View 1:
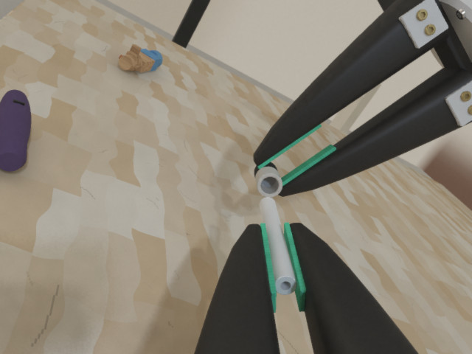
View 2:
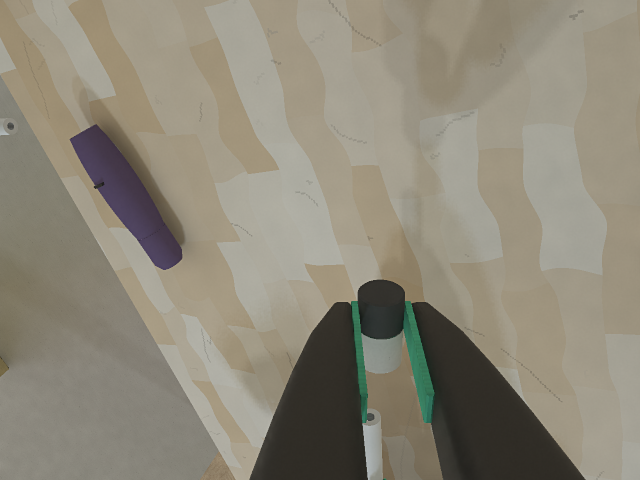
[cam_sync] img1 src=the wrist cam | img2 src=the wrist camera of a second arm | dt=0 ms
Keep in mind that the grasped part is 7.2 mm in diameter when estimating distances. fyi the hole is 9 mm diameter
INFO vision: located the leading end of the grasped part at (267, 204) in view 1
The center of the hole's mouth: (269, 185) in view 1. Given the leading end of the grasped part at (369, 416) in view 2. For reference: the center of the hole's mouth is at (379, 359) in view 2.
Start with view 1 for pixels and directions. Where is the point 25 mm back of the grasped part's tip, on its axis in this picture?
(273, 230)
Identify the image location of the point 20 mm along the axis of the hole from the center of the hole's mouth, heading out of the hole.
(274, 199)
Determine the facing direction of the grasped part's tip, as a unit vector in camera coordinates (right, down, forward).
[-0.03, -0.36, 0.93]
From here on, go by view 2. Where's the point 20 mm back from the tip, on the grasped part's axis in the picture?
(371, 458)
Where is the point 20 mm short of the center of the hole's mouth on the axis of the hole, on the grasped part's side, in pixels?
(377, 409)
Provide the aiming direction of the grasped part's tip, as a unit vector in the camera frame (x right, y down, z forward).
[-0.08, -0.85, -0.52]
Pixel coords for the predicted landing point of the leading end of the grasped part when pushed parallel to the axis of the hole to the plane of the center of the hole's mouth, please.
(371, 352)
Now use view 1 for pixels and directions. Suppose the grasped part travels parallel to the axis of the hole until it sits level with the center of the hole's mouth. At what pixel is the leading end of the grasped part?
(262, 185)
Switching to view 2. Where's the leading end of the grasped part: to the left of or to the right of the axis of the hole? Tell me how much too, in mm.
2.4 mm left
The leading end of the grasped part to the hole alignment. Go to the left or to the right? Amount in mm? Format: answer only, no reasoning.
2.4 mm right
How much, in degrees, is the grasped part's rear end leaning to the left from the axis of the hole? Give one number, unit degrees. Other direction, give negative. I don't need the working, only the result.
-3
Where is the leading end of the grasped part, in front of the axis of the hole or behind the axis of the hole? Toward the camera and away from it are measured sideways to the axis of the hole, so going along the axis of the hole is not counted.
Behind
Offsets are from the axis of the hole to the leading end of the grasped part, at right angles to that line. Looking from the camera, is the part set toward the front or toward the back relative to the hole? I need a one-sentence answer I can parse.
It is set toward the back.
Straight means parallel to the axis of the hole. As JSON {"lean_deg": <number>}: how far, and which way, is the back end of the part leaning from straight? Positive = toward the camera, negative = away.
{"lean_deg": -2}
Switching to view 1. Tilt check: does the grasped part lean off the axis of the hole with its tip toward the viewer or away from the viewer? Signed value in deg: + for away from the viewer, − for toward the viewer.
-4
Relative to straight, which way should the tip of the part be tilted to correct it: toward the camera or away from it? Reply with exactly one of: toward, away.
away
